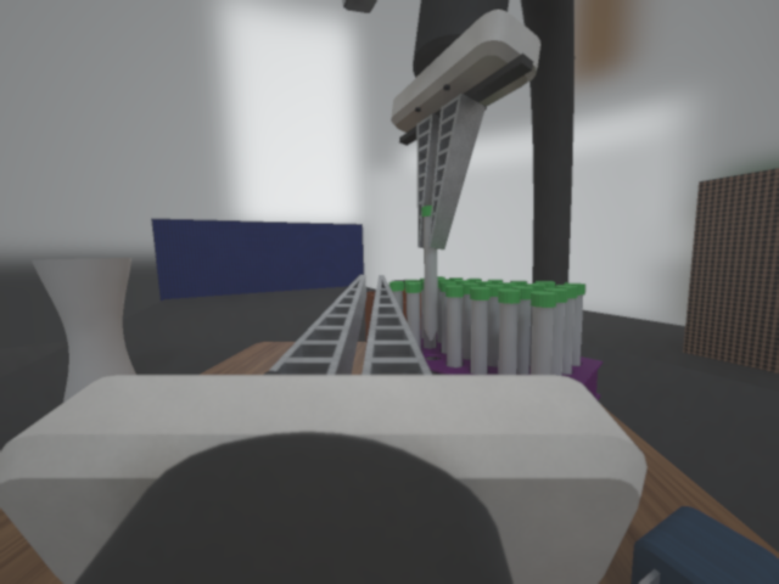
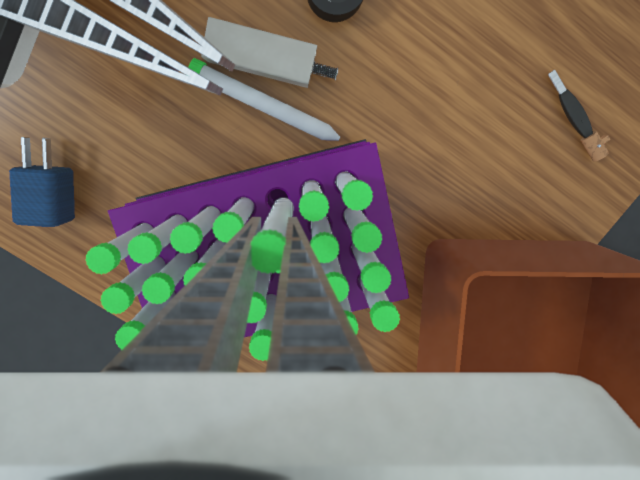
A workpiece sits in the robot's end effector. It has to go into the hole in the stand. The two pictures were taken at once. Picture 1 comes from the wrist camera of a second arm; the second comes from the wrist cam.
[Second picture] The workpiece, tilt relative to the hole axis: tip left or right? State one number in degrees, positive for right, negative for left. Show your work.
Tip at [284, 205]
50 mm back along its center line: [278, 222]
If it were straight, that would be at [279, 222]
The difference has a component of 1.3 px left
At about 2.33 px/mm, that's 1.3 / 2.33 = 0.6 mm
Its tail end leans asin(0.6 / 50) = 1° that way, so its tip points right
Answer: 1
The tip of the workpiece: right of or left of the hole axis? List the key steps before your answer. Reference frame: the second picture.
Tip at [284, 205], hole at [277, 199]
Gap along the axis ≈ 12.3 mm
Pushed straight in, it lands at [285, 201]
Its miss has a component of 7.7 px right
Scale that way ≈ 1.77 px/mm
Offset = 7.7 / 1.77 = 4.4 mm
Answer: Right
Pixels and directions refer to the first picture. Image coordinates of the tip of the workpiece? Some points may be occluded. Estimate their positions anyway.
[430, 339]
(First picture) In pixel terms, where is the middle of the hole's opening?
[433, 356]
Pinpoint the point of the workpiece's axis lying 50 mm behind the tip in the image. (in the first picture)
[430, 276]
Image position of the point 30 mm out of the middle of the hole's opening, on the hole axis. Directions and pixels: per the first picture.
[432, 319]
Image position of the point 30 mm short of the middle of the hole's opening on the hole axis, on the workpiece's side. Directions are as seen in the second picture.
[274, 208]
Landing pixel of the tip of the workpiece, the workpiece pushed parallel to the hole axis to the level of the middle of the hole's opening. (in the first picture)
[431, 355]
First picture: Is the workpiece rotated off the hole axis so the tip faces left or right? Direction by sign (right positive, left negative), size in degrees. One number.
0
